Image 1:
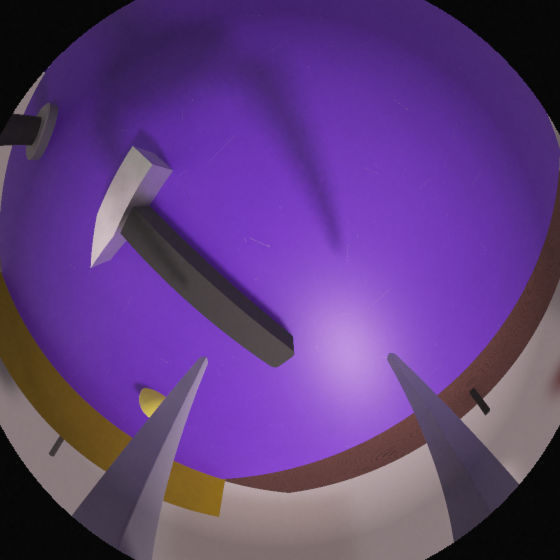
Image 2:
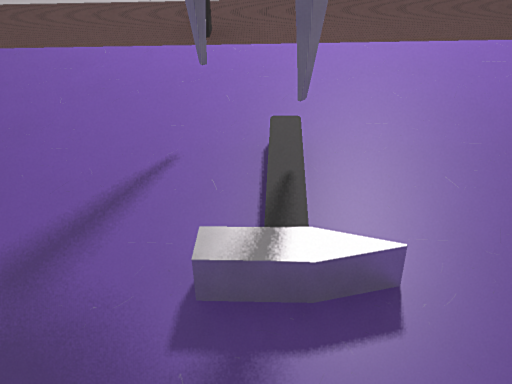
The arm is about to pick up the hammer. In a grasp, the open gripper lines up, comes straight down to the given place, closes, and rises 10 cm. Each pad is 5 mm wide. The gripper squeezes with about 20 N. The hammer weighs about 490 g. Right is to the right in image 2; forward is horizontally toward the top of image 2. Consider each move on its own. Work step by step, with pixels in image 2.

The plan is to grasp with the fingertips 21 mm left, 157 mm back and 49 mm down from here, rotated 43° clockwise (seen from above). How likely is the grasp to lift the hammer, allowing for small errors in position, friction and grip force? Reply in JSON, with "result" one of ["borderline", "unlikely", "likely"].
Open fingertips: [192, 362] and [215, 219]
Their height above the table: 5 mm
Way in: clear.
The fingers overlap it by 21 mm from their tips.
Width at the pads: 26 mm
Once gripped, the pads press on it head-on.
Weight: about 490 g
Center of mass: [280, 253], 39 mm horizontally from the middle of where it's gripped
The pads can hold that.
Answer: {"result": "likely"}

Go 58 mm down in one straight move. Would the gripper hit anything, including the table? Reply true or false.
Path of the gripper's tip: [247, 80] to [250, 152]
Height above the table: 54 mm to -4 mm
After 34 mm, a finger hits the hammer at [296, 147].
Answer: true

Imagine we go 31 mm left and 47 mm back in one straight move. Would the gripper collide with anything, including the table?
Path of the gripper's tip: [247, 80] to [199, 106]
Height above the table: 54 mm to 54 mm
Nothing is in the way.
Answer: No
